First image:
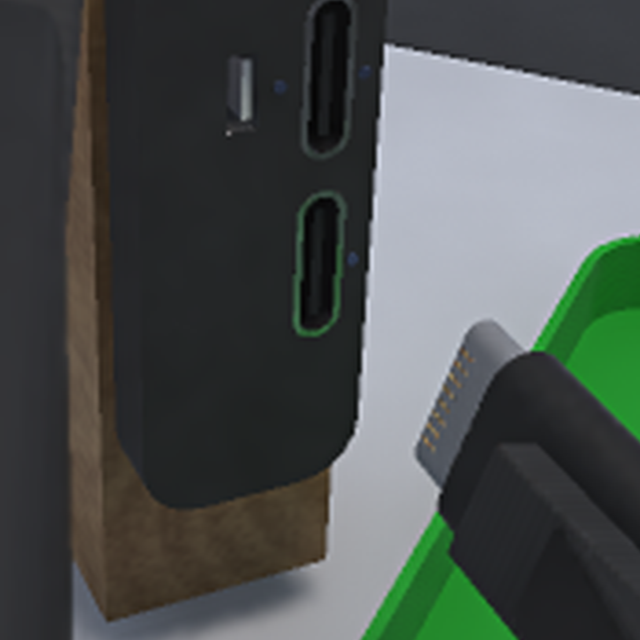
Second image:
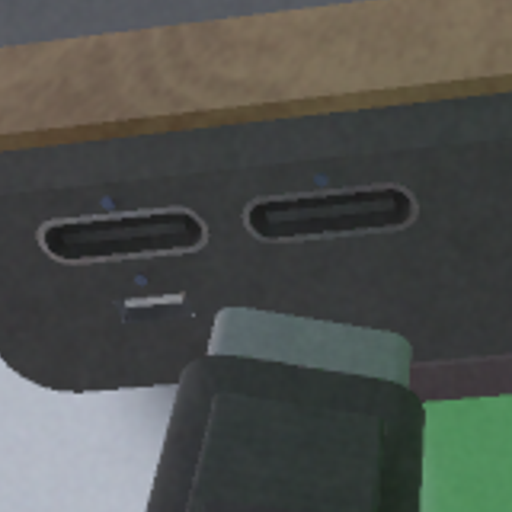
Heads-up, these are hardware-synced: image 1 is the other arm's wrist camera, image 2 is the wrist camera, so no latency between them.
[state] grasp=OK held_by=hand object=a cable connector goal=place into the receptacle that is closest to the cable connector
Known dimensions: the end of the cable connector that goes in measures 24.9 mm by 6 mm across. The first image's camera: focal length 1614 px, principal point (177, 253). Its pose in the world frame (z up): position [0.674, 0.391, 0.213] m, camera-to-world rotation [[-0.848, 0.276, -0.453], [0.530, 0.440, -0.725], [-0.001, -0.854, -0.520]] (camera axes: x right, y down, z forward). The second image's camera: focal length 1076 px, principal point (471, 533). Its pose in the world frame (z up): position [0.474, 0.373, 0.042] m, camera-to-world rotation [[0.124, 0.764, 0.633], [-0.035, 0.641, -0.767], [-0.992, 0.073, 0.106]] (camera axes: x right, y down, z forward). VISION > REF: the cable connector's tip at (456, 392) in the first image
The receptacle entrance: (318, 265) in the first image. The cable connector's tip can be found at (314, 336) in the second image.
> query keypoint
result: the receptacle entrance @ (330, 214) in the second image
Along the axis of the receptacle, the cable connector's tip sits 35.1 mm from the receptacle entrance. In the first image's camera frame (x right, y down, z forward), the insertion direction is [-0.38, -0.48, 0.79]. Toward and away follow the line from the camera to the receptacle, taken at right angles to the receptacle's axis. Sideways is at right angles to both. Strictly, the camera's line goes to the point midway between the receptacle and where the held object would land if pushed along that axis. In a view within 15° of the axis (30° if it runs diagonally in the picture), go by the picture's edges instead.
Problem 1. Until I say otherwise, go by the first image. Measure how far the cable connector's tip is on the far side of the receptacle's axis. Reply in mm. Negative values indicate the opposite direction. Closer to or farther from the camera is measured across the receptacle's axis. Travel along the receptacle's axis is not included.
5.0

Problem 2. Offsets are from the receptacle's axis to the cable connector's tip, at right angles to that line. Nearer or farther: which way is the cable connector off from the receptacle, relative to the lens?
Farther

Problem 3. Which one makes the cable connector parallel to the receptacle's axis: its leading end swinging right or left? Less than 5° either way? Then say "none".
none

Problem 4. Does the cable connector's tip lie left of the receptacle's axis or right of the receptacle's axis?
Right

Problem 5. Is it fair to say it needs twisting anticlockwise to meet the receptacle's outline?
Yes
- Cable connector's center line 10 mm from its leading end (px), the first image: (491, 431)
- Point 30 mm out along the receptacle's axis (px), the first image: (410, 366)
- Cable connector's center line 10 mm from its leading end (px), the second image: (306, 390)
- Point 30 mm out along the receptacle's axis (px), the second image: (308, 341)
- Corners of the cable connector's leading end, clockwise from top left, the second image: (217, 301), (413, 334), (406, 368), (216, 338)
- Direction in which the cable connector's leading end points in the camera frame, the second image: [0.01, -0.78, 0.63]
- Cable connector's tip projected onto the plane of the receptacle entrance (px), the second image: (339, 184)
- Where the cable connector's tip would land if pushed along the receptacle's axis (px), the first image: (344, 273)
